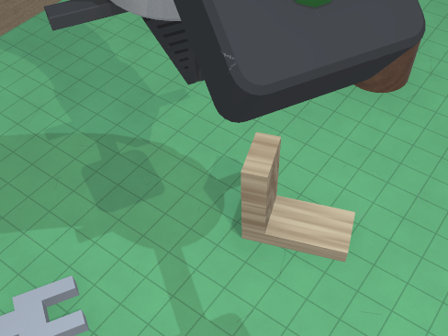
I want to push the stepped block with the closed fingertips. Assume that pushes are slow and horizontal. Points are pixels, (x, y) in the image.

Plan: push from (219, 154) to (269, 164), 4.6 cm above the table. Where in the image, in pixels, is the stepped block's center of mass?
(278, 204)

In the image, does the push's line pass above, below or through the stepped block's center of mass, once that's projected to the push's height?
Above it

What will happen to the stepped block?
It slides, and turns clockwise by about 40° (seen from above).
